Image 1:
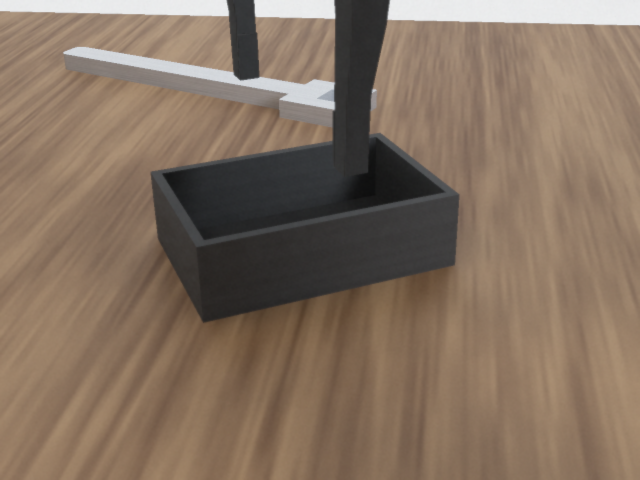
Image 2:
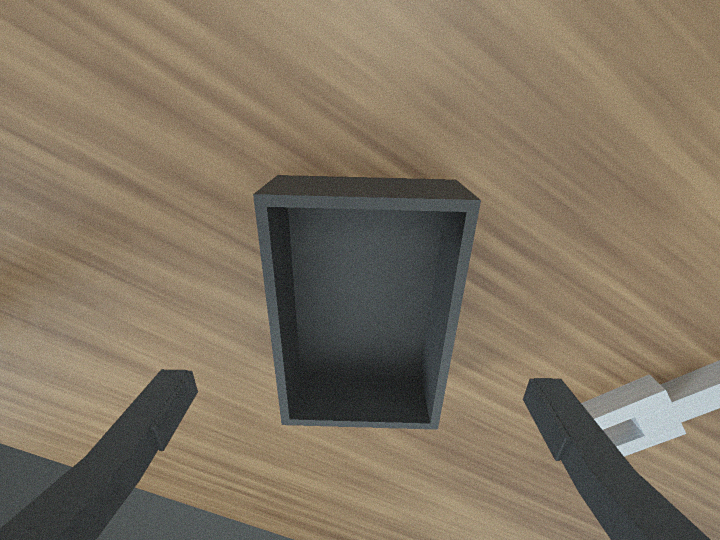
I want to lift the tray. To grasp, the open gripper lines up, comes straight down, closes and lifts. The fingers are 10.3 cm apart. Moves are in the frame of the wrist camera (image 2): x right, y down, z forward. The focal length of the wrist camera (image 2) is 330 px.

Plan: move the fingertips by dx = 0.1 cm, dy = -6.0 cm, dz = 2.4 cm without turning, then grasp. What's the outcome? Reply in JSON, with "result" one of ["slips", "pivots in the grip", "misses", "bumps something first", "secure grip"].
{"result": "secure grip"}

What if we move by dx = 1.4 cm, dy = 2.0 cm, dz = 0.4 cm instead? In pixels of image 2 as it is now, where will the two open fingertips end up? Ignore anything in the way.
(246, 438) and (563, 445)

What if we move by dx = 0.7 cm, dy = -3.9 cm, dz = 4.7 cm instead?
(263, 261) and (489, 266)

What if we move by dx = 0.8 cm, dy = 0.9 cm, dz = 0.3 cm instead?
(225, 406) and (545, 414)

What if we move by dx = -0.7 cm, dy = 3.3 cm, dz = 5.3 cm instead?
(236, 412) and (454, 417)
